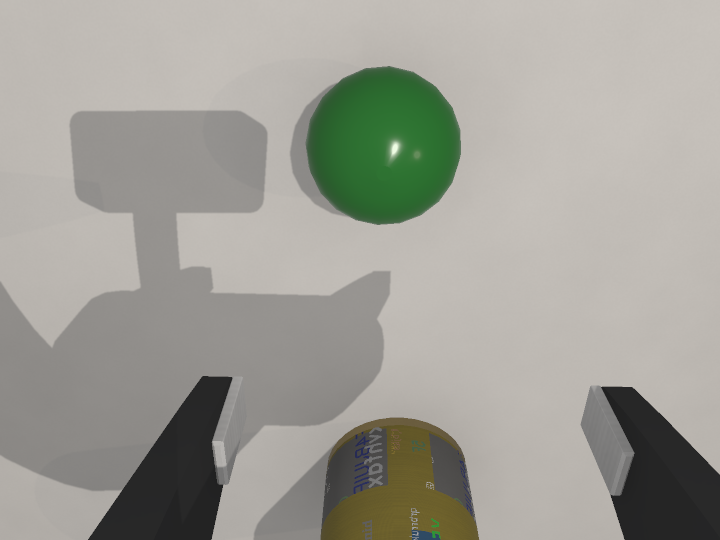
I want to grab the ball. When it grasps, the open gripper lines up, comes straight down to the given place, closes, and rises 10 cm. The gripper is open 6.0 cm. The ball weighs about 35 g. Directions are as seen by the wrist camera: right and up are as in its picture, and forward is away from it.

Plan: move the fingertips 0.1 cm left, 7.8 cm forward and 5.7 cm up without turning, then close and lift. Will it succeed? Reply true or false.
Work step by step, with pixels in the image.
Open fingertips: [291, 157] and [487, 161]
Their height above the table: 2.9 cm
Way in: clear.
The fingers overlap it by 1.9 cm from their tips.
Width at the pads: 4.6 cm
Once gripped, the pads press on it about 10° from head-on.
Weight: about 35 g
Center of mass: [383, 147], 0.2 cm horizontally from the middle of where it's gripped
The pads can hold that.
Answer: true
